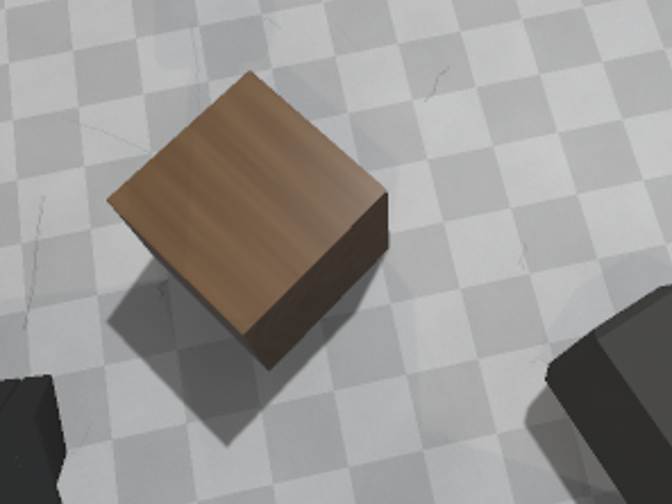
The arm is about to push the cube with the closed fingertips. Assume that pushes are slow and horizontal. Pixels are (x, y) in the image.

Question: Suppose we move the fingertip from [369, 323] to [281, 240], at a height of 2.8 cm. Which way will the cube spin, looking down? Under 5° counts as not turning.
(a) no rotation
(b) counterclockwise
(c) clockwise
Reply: a
